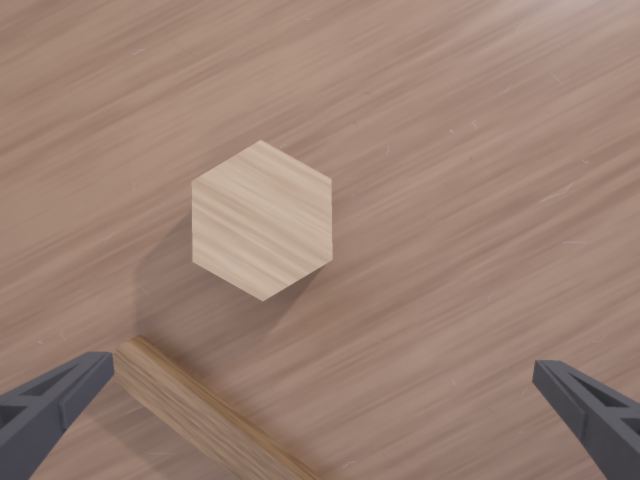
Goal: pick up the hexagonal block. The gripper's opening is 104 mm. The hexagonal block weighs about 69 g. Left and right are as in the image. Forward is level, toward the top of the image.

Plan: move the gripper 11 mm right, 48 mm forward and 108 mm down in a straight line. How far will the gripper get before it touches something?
About 100 mm
